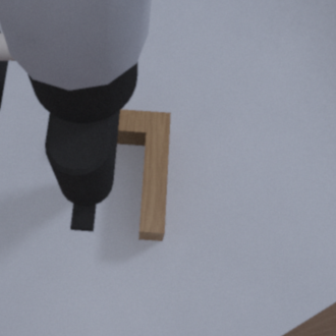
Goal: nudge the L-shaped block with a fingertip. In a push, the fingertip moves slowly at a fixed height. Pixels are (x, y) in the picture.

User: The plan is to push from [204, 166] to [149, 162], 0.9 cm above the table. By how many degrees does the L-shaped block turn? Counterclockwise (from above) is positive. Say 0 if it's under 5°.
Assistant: 0
